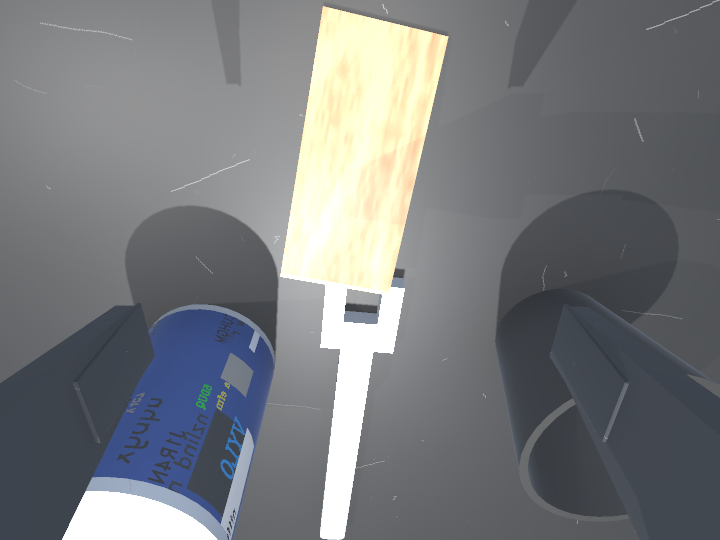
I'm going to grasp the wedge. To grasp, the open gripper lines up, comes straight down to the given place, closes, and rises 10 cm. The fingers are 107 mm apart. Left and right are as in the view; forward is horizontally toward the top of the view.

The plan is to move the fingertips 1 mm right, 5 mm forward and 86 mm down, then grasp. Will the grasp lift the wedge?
No

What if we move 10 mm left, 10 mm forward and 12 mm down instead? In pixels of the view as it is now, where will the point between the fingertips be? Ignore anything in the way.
[316, 275]

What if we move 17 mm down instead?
[353, 296]

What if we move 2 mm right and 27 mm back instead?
[361, 405]

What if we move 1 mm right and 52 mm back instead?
[357, 462]

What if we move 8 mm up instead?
[353, 349]

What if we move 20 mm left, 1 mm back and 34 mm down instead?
[294, 273]

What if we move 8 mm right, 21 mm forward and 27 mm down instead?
[381, 216]
